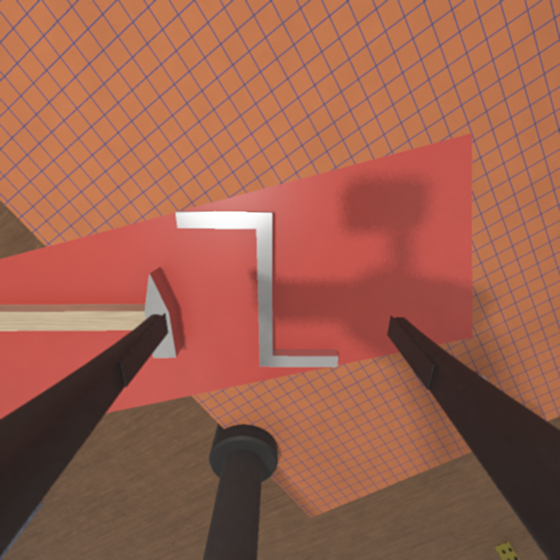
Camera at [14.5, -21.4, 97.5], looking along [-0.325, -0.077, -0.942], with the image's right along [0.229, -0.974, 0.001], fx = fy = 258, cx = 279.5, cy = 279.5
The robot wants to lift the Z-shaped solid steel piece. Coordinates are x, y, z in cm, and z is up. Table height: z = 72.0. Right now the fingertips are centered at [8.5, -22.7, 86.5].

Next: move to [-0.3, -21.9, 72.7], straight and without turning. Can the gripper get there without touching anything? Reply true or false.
true

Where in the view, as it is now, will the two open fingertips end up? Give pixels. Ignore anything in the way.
[205, 329] and [302, 330]

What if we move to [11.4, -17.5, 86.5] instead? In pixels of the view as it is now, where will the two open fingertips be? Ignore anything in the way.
[49, 239] and [298, 242]

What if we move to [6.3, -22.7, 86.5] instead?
[163, 361] and [372, 363]

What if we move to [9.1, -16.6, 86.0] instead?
[42, 281] and [267, 283]

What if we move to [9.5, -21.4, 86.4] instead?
[142, 298] and [370, 300]

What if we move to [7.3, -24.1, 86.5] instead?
[193, 349] and [406, 351]

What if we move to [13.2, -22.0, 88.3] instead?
[136, 230] and [437, 233]

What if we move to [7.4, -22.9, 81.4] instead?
[200, 301] and [356, 303]

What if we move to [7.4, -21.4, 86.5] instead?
[138, 337] and [355, 339]
